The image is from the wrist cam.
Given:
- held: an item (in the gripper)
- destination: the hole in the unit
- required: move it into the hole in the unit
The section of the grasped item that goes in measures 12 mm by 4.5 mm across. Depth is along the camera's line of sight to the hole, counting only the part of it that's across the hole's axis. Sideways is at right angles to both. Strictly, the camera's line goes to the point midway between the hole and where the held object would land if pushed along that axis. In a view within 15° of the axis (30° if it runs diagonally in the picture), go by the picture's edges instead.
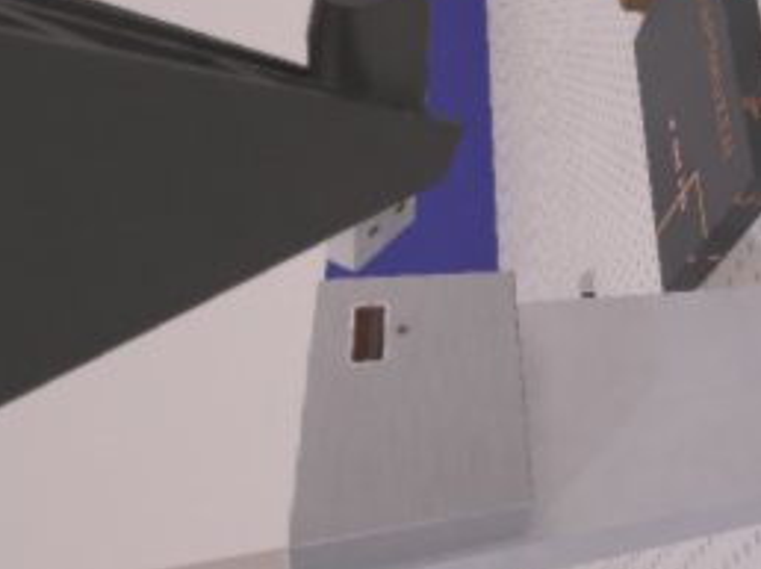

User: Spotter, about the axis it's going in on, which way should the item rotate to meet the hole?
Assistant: Counterclockwise
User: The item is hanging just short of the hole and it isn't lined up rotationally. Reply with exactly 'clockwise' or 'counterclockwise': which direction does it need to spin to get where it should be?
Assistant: counterclockwise
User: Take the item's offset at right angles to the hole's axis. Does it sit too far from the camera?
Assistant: No.
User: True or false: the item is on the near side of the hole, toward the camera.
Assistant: True
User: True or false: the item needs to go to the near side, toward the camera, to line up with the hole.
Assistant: False
